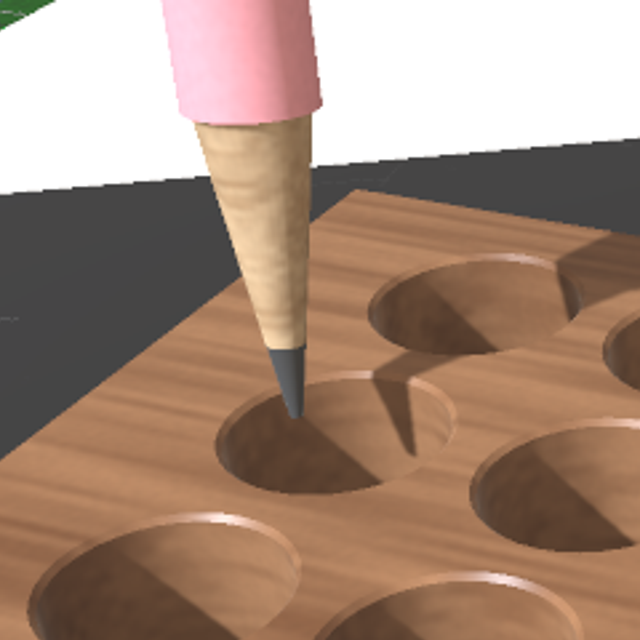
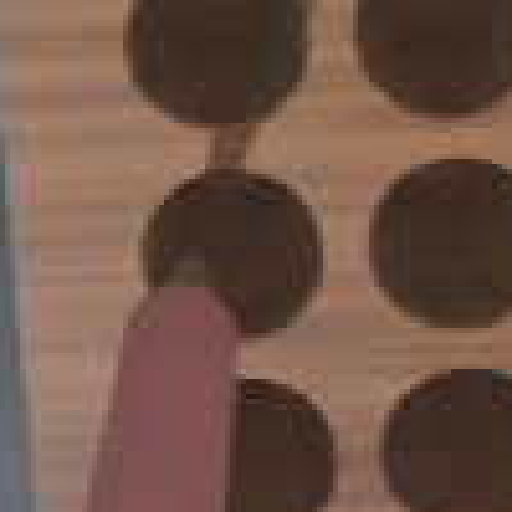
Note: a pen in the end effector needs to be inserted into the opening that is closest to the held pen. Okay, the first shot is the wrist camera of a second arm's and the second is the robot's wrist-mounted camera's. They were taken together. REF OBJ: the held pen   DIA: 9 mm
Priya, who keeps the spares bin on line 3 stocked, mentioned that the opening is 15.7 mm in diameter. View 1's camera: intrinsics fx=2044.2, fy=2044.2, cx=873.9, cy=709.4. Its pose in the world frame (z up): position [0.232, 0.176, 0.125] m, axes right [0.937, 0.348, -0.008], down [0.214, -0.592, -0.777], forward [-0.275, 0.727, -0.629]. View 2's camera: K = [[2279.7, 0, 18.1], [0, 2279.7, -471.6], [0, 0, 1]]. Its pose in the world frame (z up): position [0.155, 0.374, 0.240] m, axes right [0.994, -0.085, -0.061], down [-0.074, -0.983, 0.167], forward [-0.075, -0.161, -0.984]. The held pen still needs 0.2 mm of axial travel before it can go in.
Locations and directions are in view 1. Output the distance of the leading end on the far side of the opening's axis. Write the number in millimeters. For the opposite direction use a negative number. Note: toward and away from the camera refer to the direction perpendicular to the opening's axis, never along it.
2
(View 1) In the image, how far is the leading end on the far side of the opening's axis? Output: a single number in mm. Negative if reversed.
2
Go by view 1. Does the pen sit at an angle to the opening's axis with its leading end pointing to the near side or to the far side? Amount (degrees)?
Near side, 9 degrees
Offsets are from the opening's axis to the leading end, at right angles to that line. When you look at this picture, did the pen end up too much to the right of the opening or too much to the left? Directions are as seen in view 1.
left
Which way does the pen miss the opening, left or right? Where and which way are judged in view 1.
left
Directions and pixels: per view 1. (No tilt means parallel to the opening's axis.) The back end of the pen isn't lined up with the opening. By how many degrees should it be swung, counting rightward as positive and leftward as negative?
-3°
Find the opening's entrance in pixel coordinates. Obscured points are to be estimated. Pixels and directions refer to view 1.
[337, 429]
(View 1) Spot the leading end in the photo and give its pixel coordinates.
[296, 415]
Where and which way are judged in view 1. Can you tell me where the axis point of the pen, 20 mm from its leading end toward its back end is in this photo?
[254, 126]
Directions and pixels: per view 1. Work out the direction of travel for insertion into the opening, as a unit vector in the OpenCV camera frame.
[0.01, 0.78, 0.63]
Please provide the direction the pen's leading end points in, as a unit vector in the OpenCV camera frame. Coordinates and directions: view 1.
[0.00, 0.87, 0.49]
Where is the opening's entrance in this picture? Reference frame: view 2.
[234, 254]
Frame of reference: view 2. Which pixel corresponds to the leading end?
[194, 254]
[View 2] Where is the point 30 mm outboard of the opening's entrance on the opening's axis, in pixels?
[246, 446]
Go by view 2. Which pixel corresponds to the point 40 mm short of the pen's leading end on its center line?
[166, 438]
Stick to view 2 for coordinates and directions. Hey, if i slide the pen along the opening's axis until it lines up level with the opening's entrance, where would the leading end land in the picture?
[194, 253]
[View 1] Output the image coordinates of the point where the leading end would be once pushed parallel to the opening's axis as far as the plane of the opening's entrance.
[297, 418]
